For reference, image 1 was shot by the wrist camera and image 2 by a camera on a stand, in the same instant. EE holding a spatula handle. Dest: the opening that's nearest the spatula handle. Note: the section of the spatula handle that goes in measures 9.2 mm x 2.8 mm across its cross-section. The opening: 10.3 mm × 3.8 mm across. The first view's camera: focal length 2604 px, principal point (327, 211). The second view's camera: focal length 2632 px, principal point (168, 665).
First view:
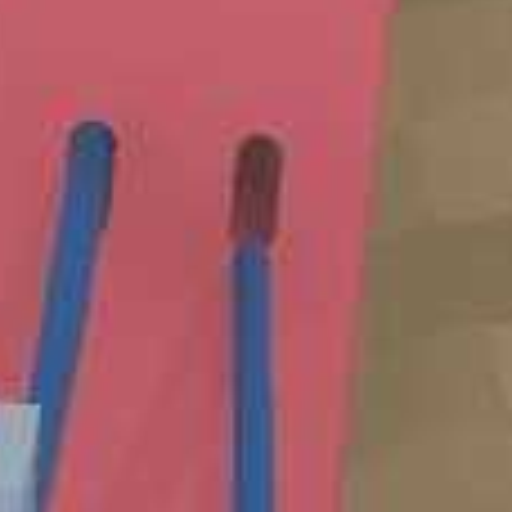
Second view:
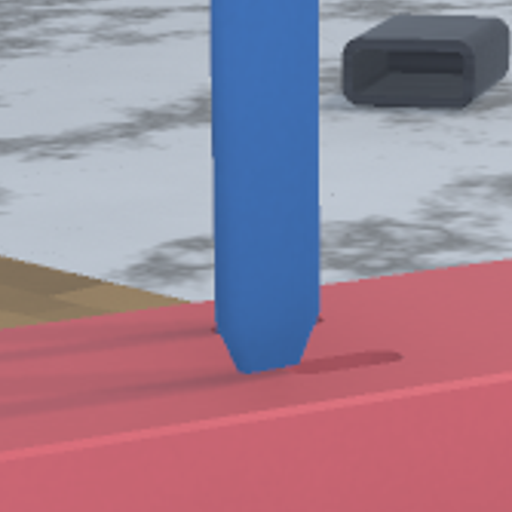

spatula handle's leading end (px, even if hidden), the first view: (251, 276)
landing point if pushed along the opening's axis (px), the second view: (268, 374)
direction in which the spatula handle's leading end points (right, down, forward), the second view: [0.02, 0.93, 0.37]
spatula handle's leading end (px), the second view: (268, 366)
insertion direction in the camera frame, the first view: [-0.03, -0.31, 0.95]
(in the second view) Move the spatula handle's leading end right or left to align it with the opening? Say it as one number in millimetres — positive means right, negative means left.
+6.0
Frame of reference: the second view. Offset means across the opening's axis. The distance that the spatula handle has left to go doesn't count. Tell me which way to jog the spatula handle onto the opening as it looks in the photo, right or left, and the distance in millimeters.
Right, 6.0 millimeters
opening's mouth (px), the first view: (256, 194)
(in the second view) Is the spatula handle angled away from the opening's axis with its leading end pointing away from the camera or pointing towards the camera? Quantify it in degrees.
0 degrees
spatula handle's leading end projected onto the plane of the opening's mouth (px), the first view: (251, 274)
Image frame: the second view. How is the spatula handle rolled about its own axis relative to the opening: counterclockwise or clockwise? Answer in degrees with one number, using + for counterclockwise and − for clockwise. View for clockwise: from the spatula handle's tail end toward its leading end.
+6
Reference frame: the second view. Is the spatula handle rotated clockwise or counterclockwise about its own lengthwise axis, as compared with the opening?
counterclockwise
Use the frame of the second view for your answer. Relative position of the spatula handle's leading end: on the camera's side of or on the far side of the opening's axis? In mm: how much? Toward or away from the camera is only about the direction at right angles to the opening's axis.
camera's side, 3.4 mm
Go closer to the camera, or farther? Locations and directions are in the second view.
Farther.
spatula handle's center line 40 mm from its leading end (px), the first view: (253, 472)
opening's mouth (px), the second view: (343, 362)
